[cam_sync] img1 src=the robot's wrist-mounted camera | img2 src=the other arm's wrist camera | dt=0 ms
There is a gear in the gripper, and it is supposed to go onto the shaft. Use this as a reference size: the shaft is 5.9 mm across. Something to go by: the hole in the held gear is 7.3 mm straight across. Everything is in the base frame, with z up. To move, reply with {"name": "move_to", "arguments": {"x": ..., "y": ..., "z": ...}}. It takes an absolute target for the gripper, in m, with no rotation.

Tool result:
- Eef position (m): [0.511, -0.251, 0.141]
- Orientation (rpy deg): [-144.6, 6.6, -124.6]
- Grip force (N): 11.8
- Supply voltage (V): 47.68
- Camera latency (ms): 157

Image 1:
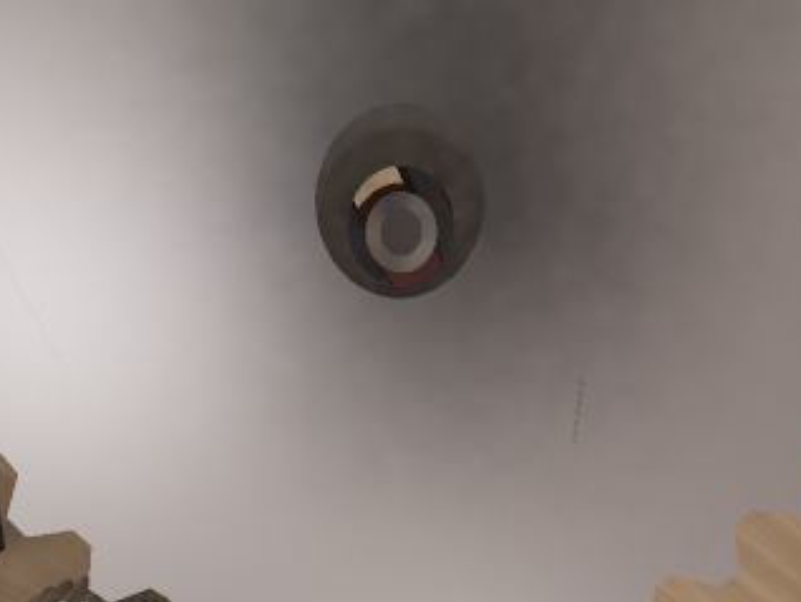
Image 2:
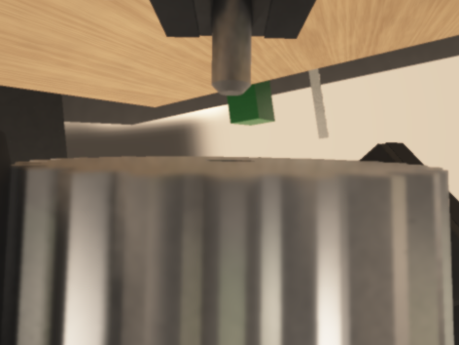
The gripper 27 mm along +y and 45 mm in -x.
{"name": "move_to", "arguments": {"x": 0.466, "y": -0.224, "z": 0.141}}
